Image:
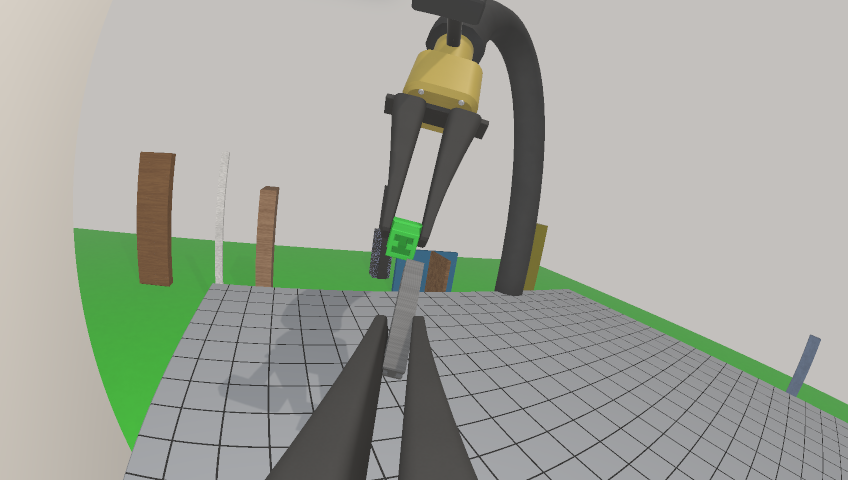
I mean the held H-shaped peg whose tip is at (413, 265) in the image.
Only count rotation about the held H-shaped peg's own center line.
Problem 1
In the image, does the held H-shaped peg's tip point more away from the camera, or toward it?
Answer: Away

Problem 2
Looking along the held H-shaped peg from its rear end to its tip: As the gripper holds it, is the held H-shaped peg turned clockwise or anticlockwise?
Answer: Clockwise
